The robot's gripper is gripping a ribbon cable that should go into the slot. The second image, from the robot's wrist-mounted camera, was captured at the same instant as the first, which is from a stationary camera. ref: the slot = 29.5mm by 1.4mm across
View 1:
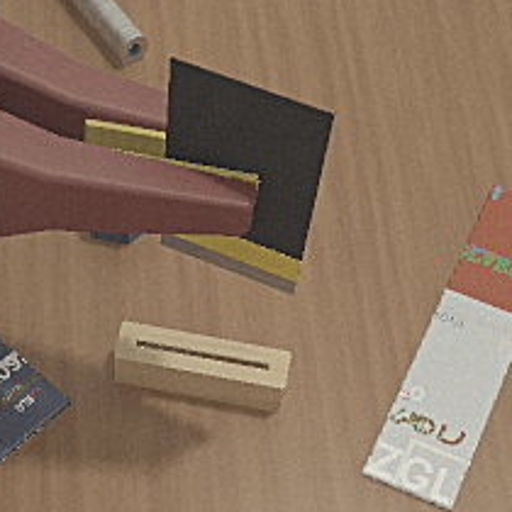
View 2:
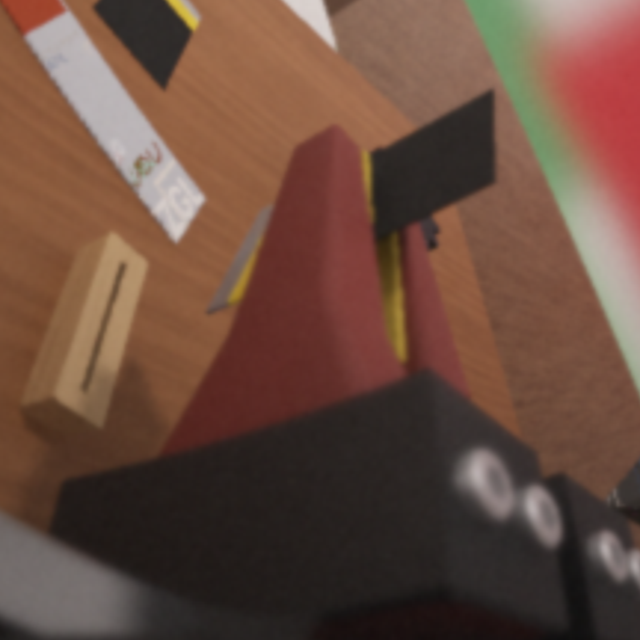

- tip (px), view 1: (226, 268)
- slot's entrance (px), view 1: (202, 354)
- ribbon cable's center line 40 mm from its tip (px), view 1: (248, 107)
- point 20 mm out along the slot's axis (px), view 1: (211, 296)
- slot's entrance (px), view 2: (105, 323)
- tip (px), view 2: (236, 257)
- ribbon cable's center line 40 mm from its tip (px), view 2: (465, 144)
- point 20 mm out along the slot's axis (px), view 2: (189, 287)
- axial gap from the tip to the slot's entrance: 29.4 mm
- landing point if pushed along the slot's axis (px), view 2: (109, 314)
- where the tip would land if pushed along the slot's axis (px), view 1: (212, 356)

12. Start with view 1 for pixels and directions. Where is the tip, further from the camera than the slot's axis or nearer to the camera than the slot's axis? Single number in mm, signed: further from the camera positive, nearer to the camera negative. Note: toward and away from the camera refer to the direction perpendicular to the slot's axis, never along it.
-0.2

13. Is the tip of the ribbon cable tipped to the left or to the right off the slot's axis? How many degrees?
right, 1°

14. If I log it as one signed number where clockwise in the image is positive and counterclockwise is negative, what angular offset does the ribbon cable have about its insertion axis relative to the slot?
15°

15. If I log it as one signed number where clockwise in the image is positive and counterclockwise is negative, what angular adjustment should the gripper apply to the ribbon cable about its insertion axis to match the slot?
-15°

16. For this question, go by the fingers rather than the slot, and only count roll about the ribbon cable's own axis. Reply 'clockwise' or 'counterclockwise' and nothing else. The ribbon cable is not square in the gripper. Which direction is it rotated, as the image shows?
clockwise

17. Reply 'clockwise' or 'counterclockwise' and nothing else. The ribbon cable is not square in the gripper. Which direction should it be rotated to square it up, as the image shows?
counterclockwise
